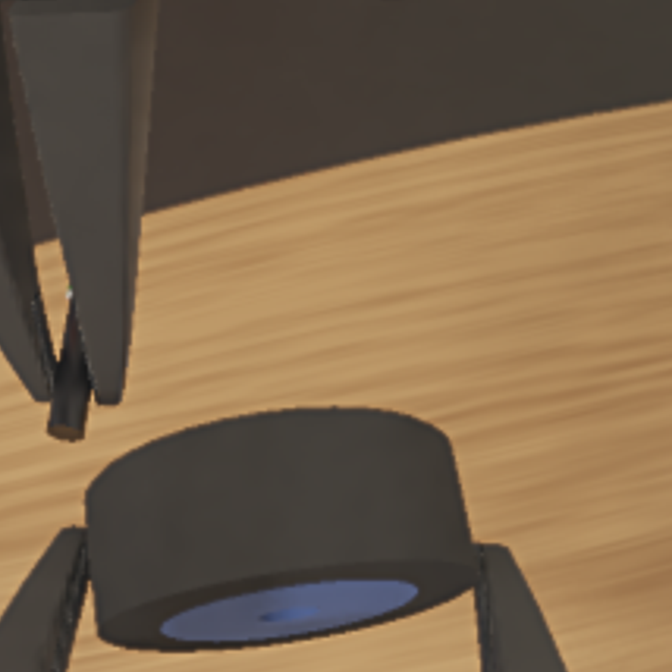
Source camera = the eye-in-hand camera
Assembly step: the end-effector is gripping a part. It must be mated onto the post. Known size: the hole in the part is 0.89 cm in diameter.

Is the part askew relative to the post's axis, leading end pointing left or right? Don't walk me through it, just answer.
left
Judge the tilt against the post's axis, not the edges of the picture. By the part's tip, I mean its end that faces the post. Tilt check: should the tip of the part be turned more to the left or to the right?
right
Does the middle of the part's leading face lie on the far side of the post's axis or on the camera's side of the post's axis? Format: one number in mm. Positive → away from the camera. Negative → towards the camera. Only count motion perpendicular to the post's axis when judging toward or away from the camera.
-41.9
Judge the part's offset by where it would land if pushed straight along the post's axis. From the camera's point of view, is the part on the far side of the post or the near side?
The near side
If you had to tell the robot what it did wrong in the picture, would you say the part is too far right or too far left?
I'd say it's too far right.
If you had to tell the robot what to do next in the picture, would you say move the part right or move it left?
I'd say move it left.
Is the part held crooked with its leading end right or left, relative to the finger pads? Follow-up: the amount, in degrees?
left, 11°
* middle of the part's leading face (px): (269, 480)
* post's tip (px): (65, 434)
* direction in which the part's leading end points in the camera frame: [-0.16, -0.92, 0.35]
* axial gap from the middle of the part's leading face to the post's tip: 21.0 mm
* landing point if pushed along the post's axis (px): (277, 357)
